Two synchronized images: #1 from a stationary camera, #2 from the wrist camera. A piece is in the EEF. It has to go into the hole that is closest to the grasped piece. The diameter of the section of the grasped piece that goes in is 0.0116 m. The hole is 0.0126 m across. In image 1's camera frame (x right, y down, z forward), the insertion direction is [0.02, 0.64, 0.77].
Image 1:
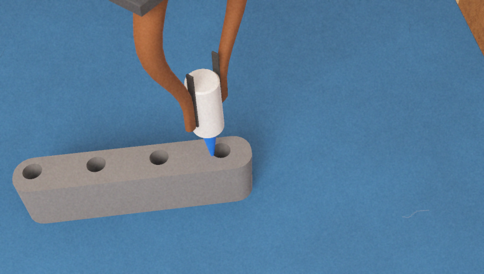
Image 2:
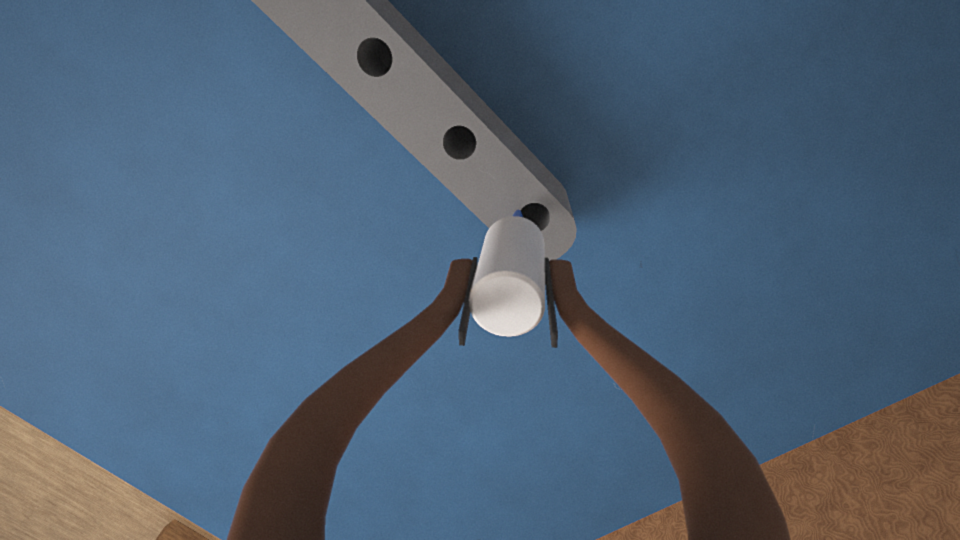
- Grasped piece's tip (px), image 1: (212, 154)
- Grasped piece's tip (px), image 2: (518, 212)
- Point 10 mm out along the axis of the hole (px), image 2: (534, 227)
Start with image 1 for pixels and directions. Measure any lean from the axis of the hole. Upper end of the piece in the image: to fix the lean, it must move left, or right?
right
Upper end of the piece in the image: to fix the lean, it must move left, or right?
right
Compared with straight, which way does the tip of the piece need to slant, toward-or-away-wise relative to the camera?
Toward the camera
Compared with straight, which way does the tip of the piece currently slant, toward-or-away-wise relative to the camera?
Away from the camera
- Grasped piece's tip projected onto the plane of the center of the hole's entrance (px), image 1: (212, 154)
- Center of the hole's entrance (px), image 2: (534, 217)
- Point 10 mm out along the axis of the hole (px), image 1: (220, 140)
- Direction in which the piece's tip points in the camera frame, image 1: [0.04, 0.61, 0.79]
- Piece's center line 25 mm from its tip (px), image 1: (208, 131)
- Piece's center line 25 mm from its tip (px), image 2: (515, 237)
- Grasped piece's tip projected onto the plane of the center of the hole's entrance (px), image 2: (518, 212)
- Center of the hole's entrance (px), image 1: (221, 150)
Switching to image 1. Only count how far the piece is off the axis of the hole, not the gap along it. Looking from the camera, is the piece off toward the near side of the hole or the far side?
Near side
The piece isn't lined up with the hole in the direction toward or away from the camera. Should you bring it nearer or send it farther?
Farther
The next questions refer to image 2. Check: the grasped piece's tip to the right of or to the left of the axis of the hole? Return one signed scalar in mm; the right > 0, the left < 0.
-6
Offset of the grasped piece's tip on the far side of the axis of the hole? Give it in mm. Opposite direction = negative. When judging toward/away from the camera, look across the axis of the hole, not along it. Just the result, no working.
-3
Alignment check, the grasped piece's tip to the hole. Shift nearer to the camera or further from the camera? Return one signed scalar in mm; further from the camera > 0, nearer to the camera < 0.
3
